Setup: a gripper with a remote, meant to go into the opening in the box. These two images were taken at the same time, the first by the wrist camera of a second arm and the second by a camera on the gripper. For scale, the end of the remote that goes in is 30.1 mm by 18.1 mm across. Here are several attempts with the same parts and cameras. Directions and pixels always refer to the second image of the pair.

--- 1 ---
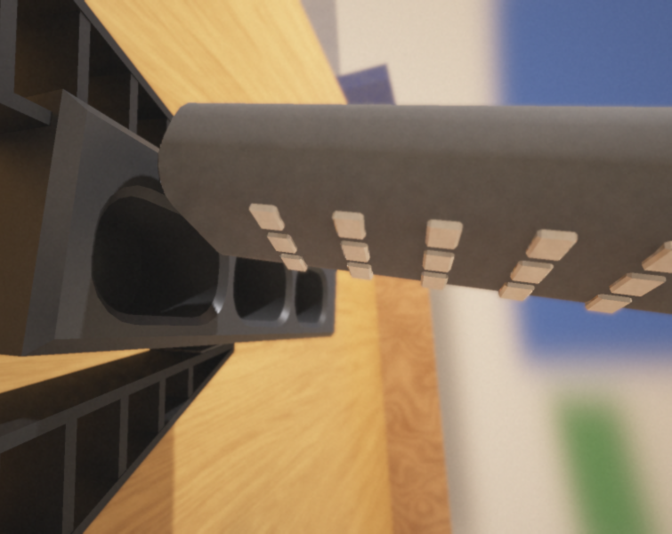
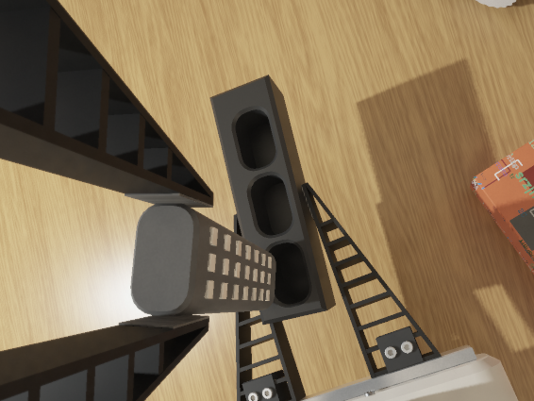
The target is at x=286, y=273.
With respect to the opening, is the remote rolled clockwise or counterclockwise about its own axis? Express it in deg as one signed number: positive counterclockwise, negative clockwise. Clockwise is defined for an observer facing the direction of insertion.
-16
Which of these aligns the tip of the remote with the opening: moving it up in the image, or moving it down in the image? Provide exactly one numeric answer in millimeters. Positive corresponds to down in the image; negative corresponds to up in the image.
-1.6
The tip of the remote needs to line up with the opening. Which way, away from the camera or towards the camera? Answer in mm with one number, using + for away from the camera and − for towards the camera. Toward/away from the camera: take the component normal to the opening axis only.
-13.8
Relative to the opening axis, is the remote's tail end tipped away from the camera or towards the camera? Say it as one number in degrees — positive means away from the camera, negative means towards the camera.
-7
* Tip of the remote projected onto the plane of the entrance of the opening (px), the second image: x=261, y=279
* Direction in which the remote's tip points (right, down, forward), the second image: [0.16, 0.14, 0.98]

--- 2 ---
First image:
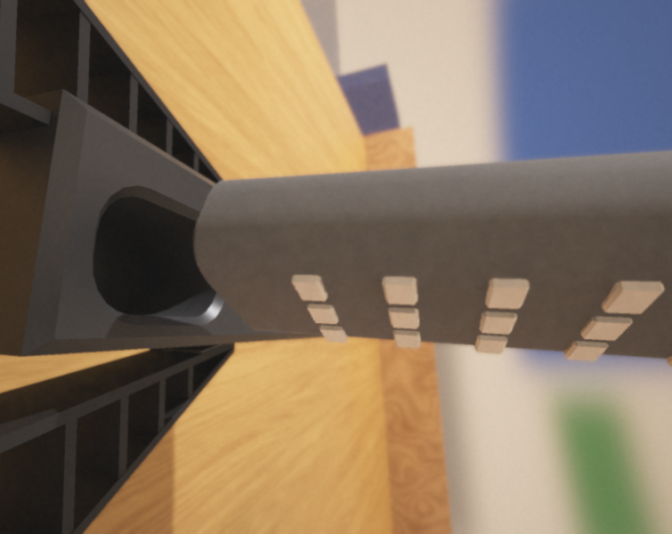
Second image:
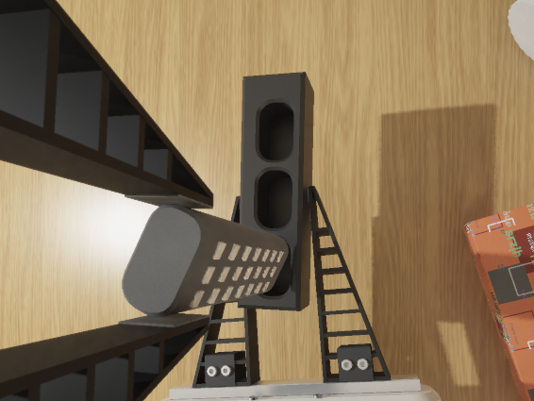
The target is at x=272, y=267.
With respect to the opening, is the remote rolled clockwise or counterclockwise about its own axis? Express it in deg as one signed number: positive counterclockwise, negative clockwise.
-24
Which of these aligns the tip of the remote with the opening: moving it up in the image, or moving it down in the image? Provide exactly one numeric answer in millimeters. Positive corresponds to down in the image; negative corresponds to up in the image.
2.6
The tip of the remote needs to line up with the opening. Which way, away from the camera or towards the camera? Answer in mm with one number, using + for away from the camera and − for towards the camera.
-0.2
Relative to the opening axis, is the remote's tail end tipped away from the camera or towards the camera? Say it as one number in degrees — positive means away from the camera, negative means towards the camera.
-1
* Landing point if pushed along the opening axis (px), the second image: x=271, y=262
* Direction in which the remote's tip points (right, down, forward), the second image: [0.20, 0.05, 0.98]

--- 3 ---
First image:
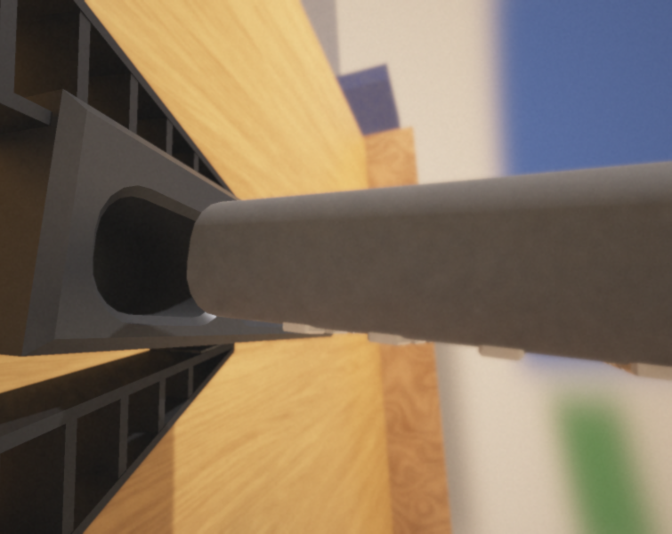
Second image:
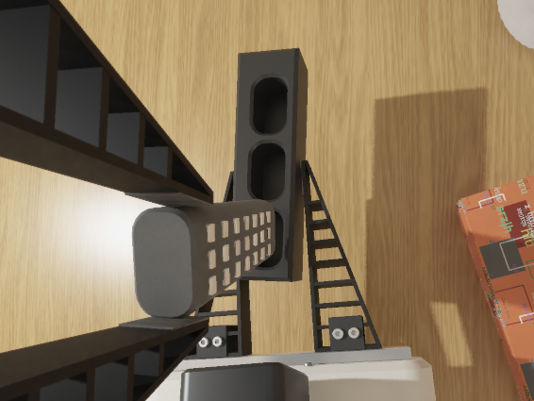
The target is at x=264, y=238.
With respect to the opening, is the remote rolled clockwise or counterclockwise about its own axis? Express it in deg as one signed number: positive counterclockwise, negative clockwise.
0
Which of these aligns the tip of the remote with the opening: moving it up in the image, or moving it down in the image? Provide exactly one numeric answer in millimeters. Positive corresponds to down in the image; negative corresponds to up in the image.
3.4
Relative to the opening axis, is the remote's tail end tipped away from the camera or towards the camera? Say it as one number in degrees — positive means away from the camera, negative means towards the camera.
-6
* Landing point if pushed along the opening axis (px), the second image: x=265, y=231
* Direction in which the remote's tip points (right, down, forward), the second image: [0.16, -0.14, 0.98]

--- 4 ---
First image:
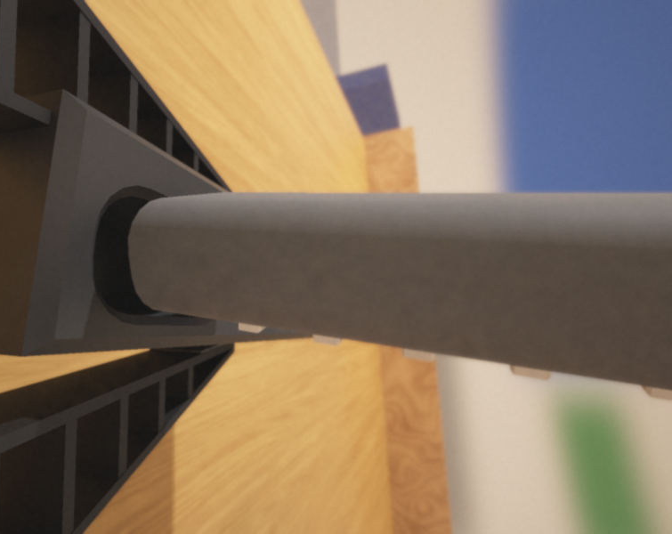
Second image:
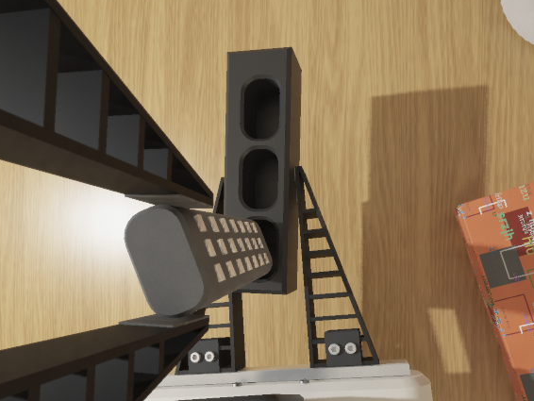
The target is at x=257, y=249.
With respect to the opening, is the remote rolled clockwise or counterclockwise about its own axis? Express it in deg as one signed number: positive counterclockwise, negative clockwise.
22
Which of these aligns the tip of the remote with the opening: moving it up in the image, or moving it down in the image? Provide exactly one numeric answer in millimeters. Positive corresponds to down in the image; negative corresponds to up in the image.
0.1
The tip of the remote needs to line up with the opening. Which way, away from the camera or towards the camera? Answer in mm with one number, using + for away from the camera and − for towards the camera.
-3.1
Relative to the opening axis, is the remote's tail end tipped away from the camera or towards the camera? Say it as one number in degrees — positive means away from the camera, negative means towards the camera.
-5
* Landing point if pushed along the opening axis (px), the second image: x=252, y=249
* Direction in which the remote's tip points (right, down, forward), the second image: [0.11, -0.03, 0.99]
